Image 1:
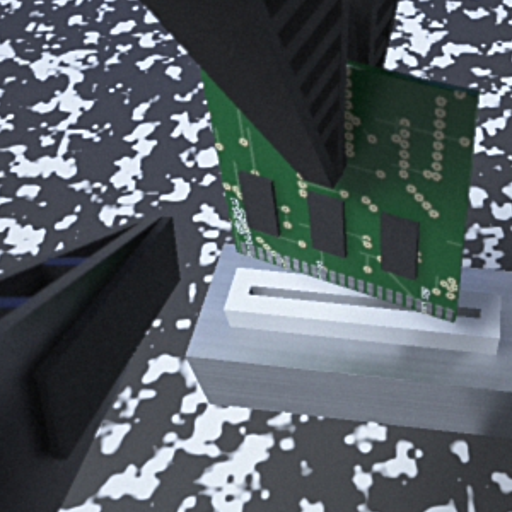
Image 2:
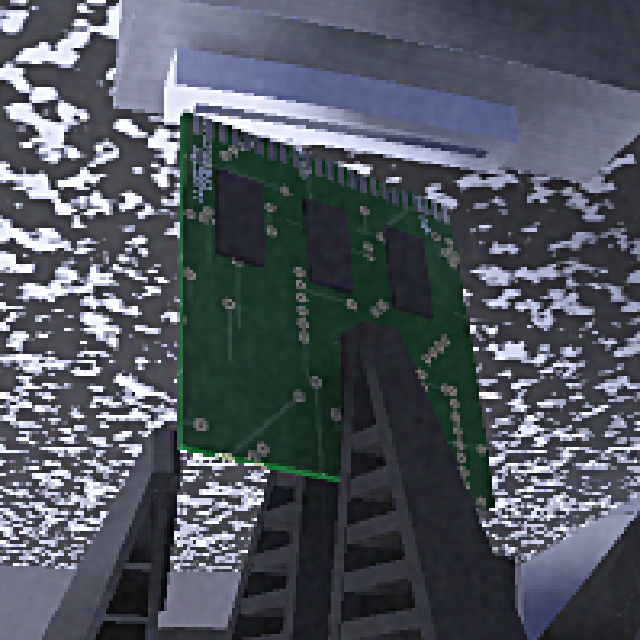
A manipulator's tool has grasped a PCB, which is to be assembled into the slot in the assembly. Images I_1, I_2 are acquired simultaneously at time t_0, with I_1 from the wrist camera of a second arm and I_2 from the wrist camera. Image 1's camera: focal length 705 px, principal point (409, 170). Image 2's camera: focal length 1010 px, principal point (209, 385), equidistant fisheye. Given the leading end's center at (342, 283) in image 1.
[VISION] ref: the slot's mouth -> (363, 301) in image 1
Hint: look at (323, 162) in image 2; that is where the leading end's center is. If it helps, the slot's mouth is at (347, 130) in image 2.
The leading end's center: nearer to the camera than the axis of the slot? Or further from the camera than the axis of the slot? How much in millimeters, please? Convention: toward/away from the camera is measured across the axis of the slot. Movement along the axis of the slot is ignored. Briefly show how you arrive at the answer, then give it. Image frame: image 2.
Image 2: leading end at (323, 162), slot at (347, 130)
Image 1: leading end at (342, 283), slot at (363, 301)
Let g be the gap along the axis, d the offset away from image 2's camera, and s the offset to the right in image 2
s ≈ -3.9 mm
In image 2 it looks 4.6 mm out along the axis: 0.83 g + 0.56 d + 0.01 s = 4.6
In image 1 it looks 3.8 mm out along the axis: 0.51 g - 0.85 d + 0.11 s = 3.8
Solving: g = 6.4 mm, d = -1.2 mm
=> 1.2 mm nearer

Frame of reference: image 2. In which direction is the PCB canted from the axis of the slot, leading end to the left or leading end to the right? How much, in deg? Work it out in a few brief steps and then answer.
Leading end at (323, 162)
30 mm back along its center line: (339, 332)
If it were straight, that would be at (329, 346)
The difference has a component of 10.3 px to the right
At about 7.36 px/mm, that's 10.3 / 7.36 = 1.4 mm
Its tail end leans asin(1.4 / 30) = 3° that way, so its leading end points to the left
=> 3° left

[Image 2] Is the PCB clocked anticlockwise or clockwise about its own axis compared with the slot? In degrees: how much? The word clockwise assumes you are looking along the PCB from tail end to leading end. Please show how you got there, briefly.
Across its leading end, its midline runs from (184, 113) to (443, 207)
Matched to the slot, that would run from (171, 140) to (462, 185)
So it's rolled about 15° clockwise
=> 15° clockwise

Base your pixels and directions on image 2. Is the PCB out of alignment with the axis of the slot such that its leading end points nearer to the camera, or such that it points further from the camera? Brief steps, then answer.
If it were straight, the PCB would be seen about 57° from end-on
It's seen about 49° from end-on
Its tail end leans 57 - 49 = 8° nearer to the camera, so its leading end points further from the camera
=> Further

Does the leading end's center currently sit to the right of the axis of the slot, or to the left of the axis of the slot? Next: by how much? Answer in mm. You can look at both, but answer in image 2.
3.9 mm left

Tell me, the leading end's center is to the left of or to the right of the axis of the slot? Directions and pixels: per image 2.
Left
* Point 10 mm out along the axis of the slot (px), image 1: (361, 275)
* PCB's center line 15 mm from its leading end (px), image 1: (338, 230)
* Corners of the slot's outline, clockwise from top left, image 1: (250, 285), (480, 308), (480, 318), (248, 294)
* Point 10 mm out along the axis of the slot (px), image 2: (350, 185)
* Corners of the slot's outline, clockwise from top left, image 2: (196, 103), (488, 151), (482, 158), (193, 111)
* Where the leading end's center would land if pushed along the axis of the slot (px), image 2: (321, 127)
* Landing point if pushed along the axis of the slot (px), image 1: (344, 300)

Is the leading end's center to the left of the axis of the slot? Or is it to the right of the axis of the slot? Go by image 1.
Left

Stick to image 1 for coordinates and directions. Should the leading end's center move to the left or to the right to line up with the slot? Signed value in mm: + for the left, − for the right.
-4.0
